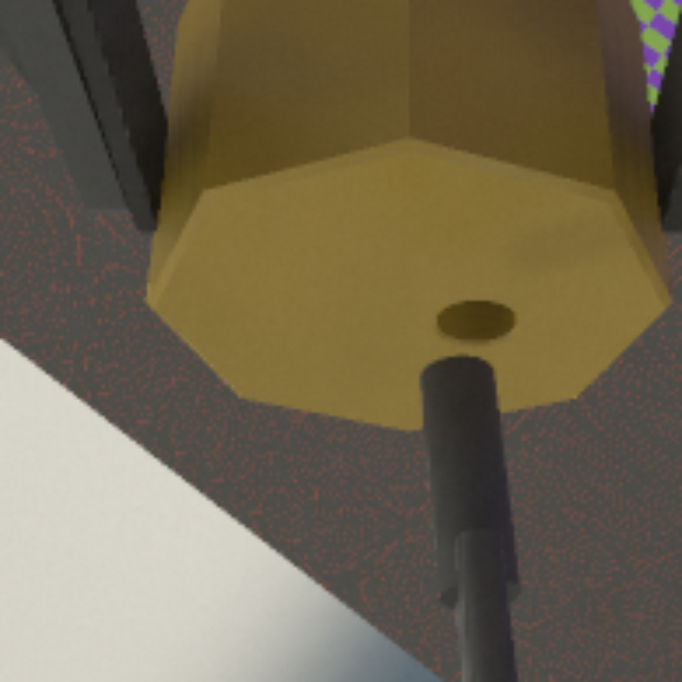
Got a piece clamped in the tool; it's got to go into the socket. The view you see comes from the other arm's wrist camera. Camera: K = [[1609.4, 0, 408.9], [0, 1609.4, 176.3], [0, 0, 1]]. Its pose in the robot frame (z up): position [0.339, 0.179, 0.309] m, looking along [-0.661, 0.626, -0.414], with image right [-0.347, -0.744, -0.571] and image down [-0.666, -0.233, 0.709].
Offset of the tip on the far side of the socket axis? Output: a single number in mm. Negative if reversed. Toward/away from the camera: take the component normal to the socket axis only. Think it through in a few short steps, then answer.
Tip at (456, 373), socket at (476, 324)
Gap along the axis ≈ 9.2 mm
Pushed straight in, it lands at (454, 283)
Its miss has a component of 41.5 px toward the camera
Scale that way ≈ 5.99 px/mm
Offset = 41.5 / 5.99 = 6.9 mm
Final answer: -6.9
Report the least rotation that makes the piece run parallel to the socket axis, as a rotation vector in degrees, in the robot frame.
[-3, 3, 1]
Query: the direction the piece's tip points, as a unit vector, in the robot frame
[0.19, 0.61, -0.77]
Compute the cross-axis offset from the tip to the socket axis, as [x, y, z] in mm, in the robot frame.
[-7.1, 0.9, -0.5]
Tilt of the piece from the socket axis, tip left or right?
Left
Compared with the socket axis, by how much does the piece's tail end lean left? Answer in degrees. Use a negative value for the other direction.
-4
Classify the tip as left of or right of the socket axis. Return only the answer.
Left
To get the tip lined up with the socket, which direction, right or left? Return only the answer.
Right
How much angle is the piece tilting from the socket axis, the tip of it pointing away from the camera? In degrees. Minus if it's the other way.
-2
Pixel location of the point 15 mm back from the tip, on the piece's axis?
(474, 539)
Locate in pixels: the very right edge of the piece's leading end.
(494, 369)
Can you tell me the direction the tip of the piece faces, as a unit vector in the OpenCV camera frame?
[-0.08, -0.81, 0.58]
